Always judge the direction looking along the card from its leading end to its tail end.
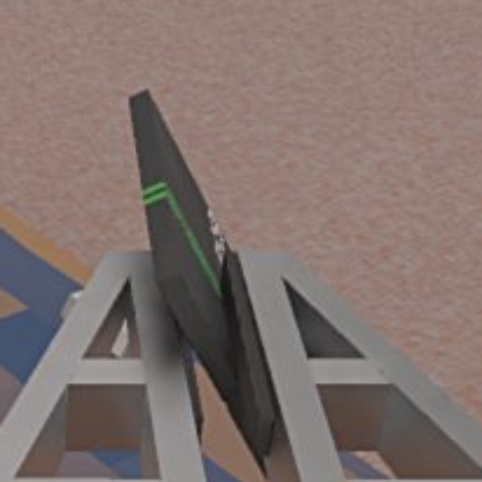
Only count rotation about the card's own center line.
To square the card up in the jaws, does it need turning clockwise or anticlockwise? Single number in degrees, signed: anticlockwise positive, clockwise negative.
28

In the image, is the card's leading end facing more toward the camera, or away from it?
Away

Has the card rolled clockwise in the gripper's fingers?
Yes
